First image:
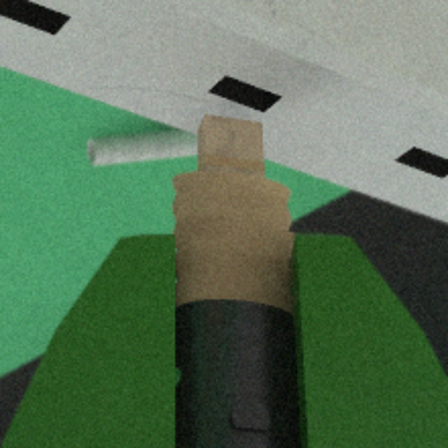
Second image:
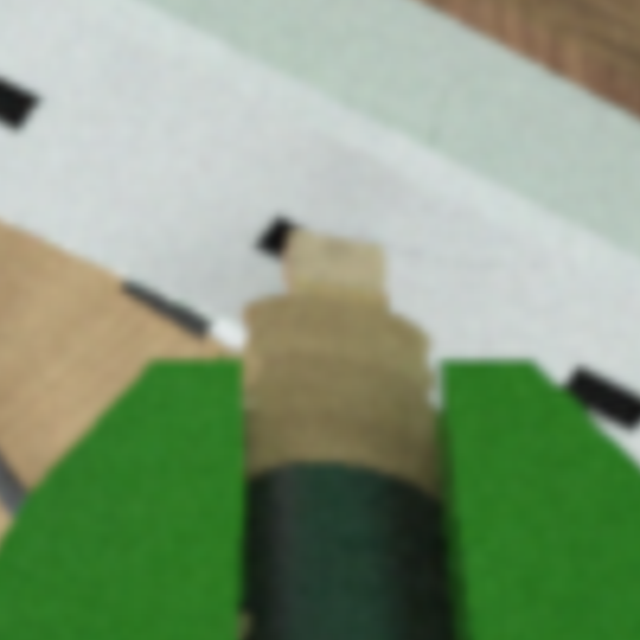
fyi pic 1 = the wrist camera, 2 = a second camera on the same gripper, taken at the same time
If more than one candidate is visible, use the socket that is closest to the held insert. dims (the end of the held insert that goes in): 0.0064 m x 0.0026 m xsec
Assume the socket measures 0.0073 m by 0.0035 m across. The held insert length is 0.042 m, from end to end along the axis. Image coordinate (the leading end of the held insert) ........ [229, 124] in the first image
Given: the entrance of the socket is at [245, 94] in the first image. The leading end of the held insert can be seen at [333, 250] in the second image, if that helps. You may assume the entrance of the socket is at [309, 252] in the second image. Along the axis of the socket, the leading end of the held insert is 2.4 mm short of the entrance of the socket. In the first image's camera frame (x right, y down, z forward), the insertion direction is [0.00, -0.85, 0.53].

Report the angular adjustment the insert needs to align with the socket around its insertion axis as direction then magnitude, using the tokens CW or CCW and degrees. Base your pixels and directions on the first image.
CW 18
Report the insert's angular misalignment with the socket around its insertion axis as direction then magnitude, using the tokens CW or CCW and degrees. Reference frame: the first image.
CCW 18
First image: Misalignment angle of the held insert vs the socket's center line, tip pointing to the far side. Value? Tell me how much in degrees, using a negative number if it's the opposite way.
0
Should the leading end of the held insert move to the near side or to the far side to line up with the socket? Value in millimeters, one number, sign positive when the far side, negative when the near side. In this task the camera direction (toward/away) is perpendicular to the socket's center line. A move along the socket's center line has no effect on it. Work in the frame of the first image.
-2.1
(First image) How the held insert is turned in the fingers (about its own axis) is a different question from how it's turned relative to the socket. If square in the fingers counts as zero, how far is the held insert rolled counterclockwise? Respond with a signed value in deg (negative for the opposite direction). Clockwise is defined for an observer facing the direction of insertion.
-14
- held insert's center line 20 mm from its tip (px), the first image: [234, 291]
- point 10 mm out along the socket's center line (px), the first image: [248, 174]
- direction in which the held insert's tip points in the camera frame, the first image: [0.00, -0.85, 0.53]
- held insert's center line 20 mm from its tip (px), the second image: [342, 471]
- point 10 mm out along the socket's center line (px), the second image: [311, 353]
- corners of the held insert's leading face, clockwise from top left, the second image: [292, 226], [384, 245], [374, 274], [283, 256]
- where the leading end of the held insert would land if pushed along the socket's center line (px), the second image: [333, 227]
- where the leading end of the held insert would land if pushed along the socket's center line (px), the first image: [229, 106]
